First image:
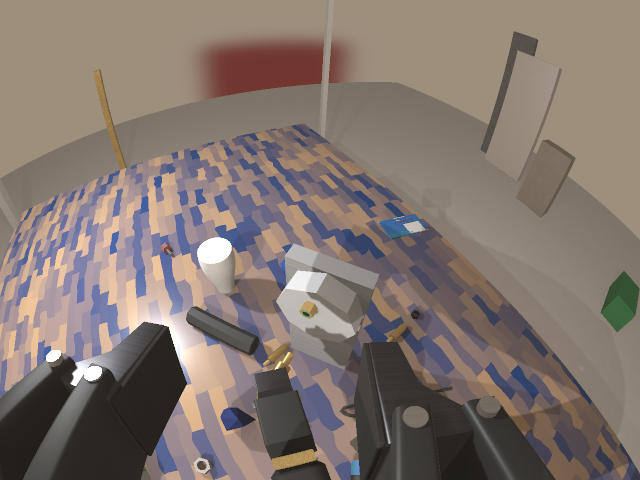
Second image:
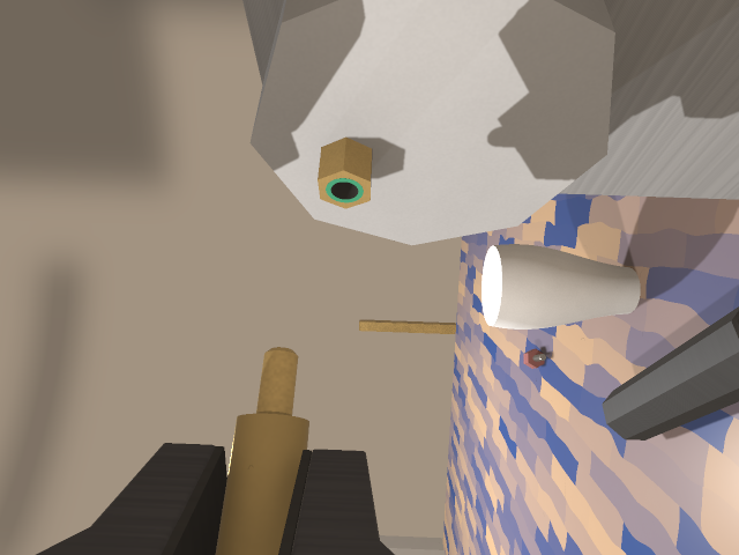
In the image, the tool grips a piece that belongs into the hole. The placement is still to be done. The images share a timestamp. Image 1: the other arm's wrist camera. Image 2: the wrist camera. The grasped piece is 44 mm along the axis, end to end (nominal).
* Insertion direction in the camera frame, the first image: [0.41, -0.62, 0.67]
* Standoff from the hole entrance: 39.4 mm
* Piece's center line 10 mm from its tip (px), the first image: [284, 364]
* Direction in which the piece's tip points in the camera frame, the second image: [0.03, -0.89, 0.45]
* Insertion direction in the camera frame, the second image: [0.04, -0.88, 0.48]
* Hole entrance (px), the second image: [344, 190]
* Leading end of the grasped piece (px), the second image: [281, 350]
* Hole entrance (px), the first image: [306, 314]

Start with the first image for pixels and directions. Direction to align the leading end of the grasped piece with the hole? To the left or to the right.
Left

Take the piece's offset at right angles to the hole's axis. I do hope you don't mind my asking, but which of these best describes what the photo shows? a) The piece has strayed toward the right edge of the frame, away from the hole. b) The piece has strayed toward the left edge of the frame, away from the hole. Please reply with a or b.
a
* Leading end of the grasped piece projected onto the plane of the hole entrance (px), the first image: [314, 312]

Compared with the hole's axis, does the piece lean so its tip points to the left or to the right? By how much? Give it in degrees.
2° right
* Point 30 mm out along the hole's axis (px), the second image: [334, 317]
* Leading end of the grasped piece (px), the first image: [291, 353]

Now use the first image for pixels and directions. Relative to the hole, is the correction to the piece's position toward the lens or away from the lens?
Away from the lens

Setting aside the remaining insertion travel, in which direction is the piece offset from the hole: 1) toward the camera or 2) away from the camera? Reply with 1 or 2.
1
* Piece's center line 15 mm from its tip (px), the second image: [270, 447]
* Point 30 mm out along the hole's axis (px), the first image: [289, 343]
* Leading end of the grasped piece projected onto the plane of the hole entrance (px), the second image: [306, 167]
